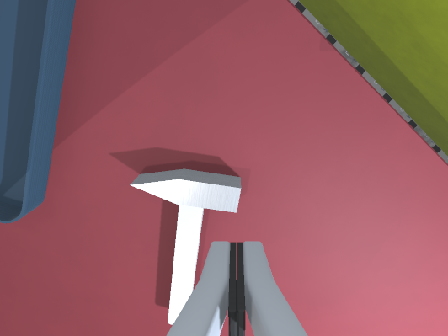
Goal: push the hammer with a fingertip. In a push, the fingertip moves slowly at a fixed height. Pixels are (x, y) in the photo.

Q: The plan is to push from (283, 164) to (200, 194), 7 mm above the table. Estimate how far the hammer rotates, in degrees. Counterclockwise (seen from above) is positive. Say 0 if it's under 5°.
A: 0
